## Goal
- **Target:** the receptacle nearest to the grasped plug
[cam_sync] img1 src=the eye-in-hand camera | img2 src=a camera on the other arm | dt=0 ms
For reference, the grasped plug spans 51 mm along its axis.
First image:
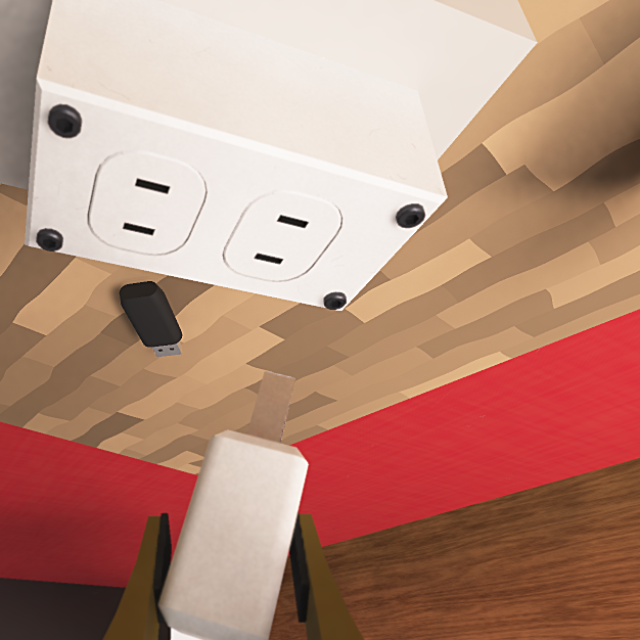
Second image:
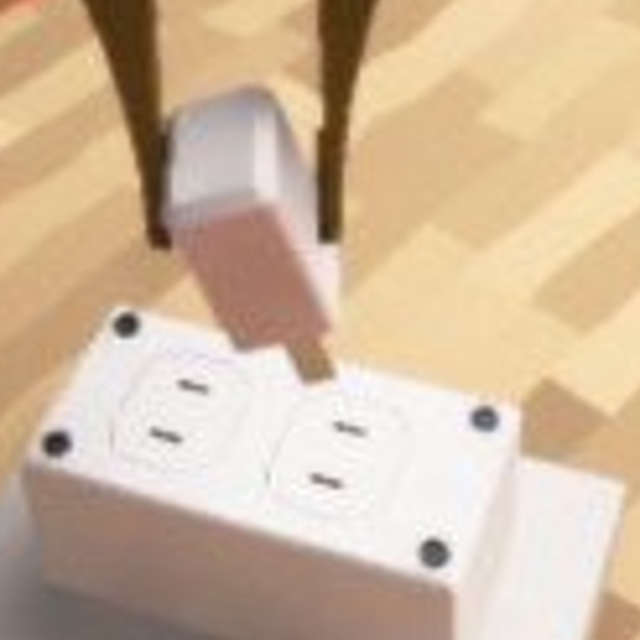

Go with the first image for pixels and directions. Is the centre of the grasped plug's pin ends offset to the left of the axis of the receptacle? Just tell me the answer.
yes
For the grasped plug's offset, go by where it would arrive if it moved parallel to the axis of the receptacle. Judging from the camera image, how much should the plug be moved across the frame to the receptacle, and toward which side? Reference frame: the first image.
3 mm toward the right
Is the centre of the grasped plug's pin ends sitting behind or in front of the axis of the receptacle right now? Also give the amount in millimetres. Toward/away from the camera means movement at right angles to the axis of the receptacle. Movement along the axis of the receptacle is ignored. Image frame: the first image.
behind, 6 mm
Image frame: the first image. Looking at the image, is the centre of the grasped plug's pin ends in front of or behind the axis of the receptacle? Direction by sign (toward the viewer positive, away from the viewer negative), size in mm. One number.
-6
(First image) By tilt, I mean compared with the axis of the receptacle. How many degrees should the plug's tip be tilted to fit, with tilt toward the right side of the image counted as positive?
-17°
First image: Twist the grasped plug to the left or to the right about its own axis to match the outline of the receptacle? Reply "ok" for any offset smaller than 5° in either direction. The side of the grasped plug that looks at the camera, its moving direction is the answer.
right
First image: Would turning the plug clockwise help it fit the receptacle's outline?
Yes.
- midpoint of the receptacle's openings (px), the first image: [280, 241]
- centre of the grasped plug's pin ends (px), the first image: [277, 389]
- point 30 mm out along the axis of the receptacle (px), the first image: [290, 353]
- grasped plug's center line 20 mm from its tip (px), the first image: [254, 477]
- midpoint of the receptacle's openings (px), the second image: [338, 454]
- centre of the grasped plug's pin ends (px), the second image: [320, 352]
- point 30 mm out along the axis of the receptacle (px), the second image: [333, 340]
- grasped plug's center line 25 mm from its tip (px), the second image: [270, 254]
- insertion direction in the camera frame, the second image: [0.07, 0.79, 0.61]
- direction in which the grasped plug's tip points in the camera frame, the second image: [0.36, 0.73, 0.58]
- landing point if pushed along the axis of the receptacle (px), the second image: [326, 485]
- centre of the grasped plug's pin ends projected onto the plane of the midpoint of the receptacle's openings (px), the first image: [268, 261]
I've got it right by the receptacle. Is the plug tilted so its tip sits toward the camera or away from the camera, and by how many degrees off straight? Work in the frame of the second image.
Tip away from the camera, 2°
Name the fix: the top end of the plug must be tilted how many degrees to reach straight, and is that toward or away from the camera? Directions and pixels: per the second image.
2 degrees away from the camera
